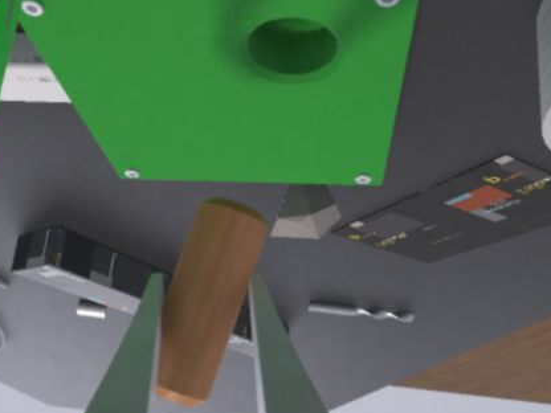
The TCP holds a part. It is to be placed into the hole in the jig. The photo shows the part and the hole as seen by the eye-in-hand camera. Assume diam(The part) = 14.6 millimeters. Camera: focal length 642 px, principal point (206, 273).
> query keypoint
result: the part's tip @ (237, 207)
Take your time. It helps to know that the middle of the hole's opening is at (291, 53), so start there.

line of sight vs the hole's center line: 53°
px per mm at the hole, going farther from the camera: 3.0
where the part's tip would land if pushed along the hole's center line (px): (252, 60)
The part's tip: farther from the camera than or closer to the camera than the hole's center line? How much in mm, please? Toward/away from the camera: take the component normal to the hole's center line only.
3.4 mm farther
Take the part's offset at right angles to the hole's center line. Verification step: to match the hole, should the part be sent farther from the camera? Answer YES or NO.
NO
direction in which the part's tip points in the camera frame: [0.34, -0.94, 0.07]
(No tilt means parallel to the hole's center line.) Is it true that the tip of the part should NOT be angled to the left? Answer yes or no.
no
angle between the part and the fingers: 53°
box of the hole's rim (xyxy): [246, 23, 336, 80]
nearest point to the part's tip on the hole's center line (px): (278, 204)
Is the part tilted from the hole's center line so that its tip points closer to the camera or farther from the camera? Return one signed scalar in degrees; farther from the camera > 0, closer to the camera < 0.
-12
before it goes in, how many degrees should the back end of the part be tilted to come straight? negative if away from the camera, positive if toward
+12°
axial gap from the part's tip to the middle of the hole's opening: 34.3 mm
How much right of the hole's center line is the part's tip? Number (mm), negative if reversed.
-8.0
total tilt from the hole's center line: 18°
